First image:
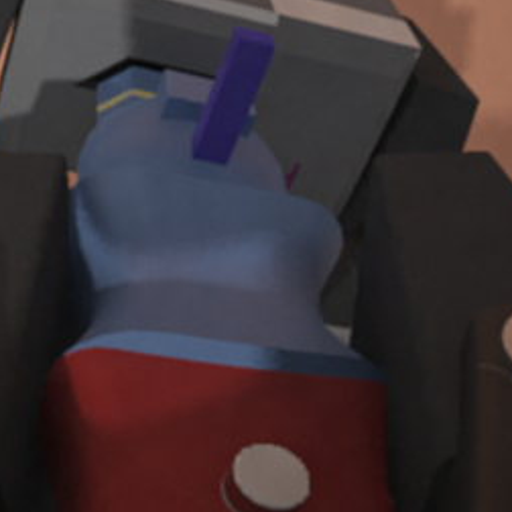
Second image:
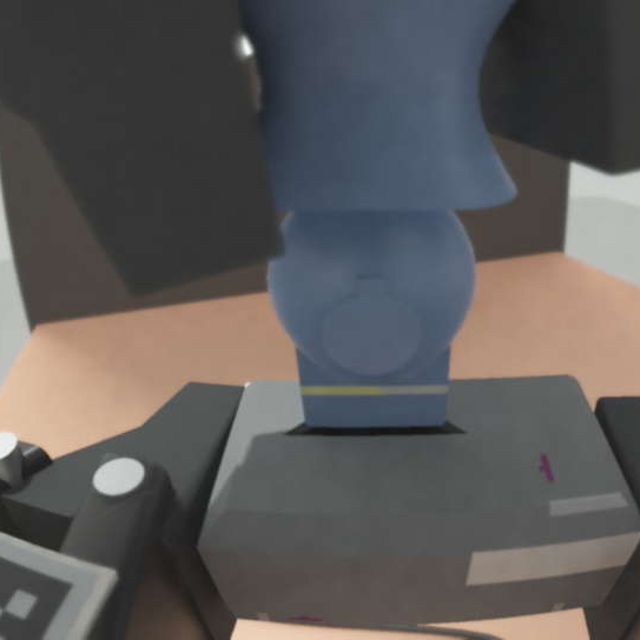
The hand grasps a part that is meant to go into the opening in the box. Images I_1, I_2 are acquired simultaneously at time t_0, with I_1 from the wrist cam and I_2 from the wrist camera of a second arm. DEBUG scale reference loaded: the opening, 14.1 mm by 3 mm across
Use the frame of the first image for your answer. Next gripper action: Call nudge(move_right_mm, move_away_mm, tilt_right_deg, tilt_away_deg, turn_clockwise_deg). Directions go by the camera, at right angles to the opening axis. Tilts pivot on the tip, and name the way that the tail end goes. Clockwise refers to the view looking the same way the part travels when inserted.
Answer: nudge(-0.1, 0.1, 0, 0, 0)

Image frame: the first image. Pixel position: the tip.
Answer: x=170, y=86

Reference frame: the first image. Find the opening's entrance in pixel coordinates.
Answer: x=169, y=86

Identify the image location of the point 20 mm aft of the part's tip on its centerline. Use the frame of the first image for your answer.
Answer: x=189, y=234

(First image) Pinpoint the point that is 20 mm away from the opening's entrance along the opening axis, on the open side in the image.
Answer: x=188, y=235

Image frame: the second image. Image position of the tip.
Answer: x=375, y=418

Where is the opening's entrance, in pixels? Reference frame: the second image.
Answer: x=374, y=420

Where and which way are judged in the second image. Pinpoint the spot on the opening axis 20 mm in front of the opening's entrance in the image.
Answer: x=370, y=216

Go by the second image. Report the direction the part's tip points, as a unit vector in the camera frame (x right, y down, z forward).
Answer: [0.00, 0.89, 0.46]

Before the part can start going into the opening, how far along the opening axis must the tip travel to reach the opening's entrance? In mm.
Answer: 0.2 mm

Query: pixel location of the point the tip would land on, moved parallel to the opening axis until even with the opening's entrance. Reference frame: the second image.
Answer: x=375, y=419

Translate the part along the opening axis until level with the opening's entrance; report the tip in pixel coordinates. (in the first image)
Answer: x=170, y=85
